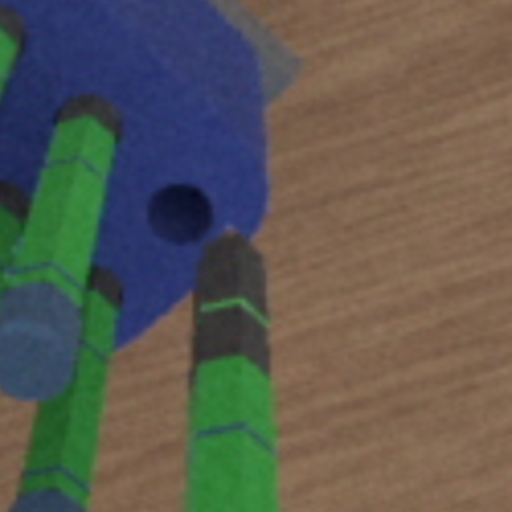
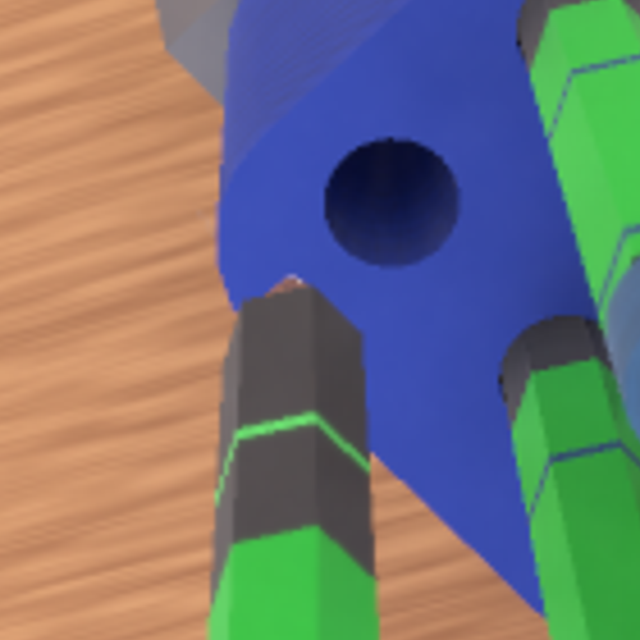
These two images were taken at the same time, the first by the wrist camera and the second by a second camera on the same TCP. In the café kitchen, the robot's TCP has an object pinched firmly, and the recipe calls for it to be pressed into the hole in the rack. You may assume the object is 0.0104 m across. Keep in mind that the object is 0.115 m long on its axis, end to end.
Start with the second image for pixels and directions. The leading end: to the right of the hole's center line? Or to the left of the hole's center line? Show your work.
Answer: Leading end at (292, 281), hole at (391, 203)
Gap along the axis ≈ 11.3 mm
Pushed straight in, it lands at (291, 232)
Its miss has a component of 101.6 px left
Scale that way ≈ 12.56 px/mm
Offset = 101.6 / 12.56 = 8.1 mm
Answer: Left
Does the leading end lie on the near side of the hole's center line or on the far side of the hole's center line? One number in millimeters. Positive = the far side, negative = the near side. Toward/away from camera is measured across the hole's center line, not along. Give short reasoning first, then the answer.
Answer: The second image: leading end at (292, 281), hole at (391, 203)
The first image: leading end at (229, 230), hole at (179, 214)
Let g be the gap along the axis, d the offset away from the second image's camera, and s the offset to the right in the second image
s ≈ -8.1 mm
In the second image it looks 5.1 mm out along the axis: 0.33 g + 0.94 d + 0.05 s = 5.1
In the first image it looks 1.8 mm out along the axis: 0.41 g - 0.9 d + 0.14 s = 1.8
Solving: g = 11.3 mm, d = 1.9 mm
Answer: +1.9
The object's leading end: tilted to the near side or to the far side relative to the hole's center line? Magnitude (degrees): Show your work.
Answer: If it were straight, the object would be seen about 20° from end-on
It's seen about 23° from end-on
Its rear end leans 23 - 20 = 3° to the far side, so its leading end points to the near side
Answer: Near side, 3°
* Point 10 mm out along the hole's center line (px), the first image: (177, 241)
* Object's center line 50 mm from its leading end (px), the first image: (229, 391)
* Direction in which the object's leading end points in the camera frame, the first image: [0.00, -0.37, 0.93]
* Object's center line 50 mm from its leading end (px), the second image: (292, 600)
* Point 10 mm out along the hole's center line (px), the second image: (396, 245)
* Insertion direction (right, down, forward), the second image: [0.00, -0.33, 0.94]
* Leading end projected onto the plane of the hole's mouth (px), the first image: (229, 200)
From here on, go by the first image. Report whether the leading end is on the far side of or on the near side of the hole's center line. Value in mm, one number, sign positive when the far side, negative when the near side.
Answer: -2.8
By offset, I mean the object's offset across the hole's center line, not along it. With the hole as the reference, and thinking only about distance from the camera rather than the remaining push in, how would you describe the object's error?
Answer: Closer to the camera than the target
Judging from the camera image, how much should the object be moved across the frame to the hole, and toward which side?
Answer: 7.8 mm toward the left
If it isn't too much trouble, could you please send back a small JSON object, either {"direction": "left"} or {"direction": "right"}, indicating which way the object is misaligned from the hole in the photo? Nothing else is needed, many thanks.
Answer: {"direction": "right"}
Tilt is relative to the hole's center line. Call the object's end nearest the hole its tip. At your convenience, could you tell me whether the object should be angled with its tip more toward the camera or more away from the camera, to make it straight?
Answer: Toward
